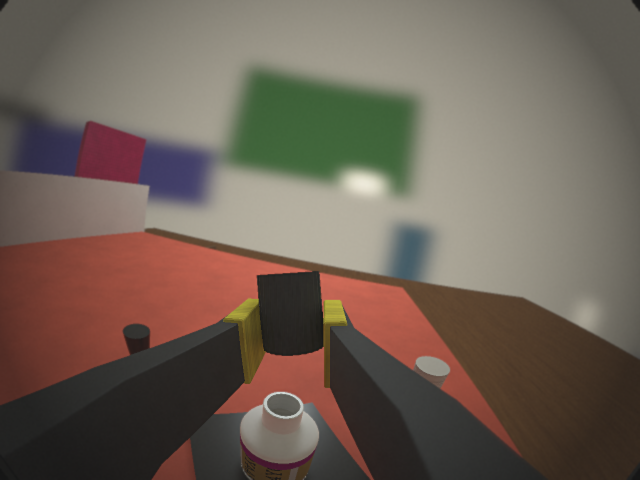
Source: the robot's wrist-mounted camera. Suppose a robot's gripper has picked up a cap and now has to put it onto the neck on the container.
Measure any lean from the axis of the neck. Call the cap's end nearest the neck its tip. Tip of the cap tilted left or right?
Right
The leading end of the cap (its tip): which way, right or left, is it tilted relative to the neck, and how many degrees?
Right, 13.9°
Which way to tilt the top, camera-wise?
Toward the camera.
